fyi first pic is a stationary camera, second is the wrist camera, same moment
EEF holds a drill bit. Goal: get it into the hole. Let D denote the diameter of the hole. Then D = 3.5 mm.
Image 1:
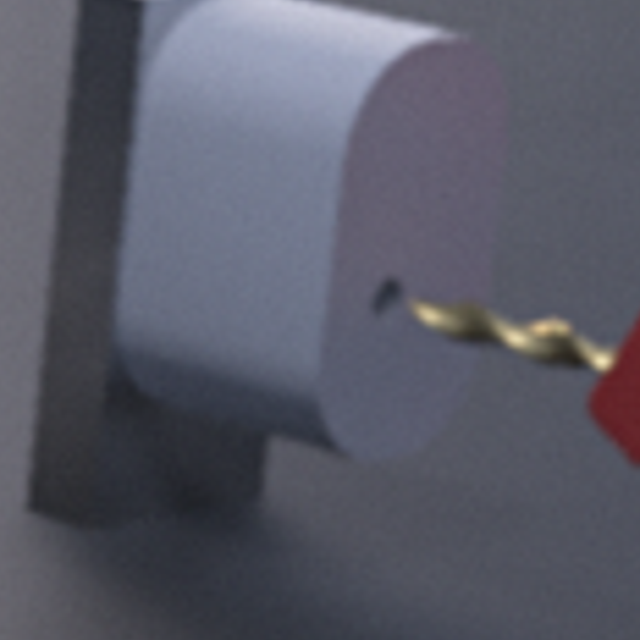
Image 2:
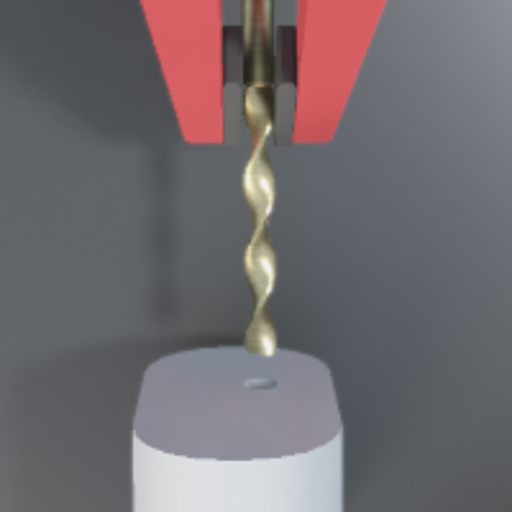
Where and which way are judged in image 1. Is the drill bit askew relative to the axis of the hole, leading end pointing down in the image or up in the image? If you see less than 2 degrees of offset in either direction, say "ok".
ok
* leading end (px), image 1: (422,309)
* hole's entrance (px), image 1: (387,300)
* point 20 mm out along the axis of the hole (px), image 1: (597,356)
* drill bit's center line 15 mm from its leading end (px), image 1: (580,352)
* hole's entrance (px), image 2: (260,383)
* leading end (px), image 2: (260,351)
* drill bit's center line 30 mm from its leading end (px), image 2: (258,59)
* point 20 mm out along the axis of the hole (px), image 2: (259,192)
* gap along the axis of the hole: 3.4 mm
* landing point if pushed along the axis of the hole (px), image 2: (260,383)
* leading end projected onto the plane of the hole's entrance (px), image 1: (387,300)
